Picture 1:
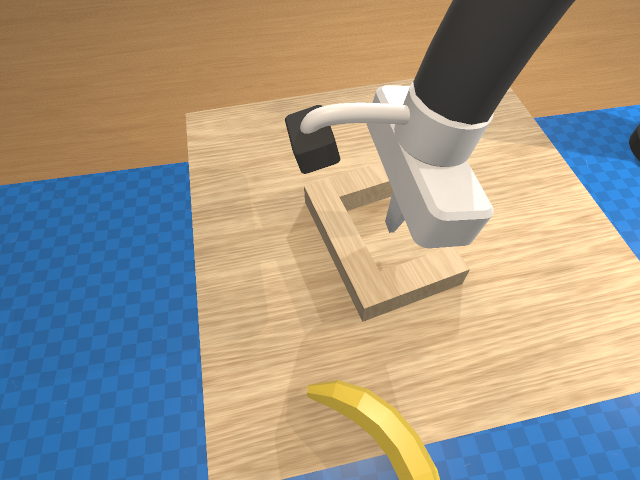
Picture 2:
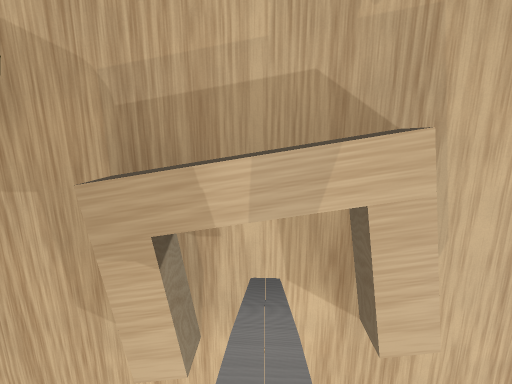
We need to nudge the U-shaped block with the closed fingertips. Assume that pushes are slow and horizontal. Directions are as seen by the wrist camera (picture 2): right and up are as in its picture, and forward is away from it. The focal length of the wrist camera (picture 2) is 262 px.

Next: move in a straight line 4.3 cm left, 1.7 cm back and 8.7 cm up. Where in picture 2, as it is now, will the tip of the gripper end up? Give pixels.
(167, 91)

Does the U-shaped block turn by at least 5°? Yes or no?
Yes
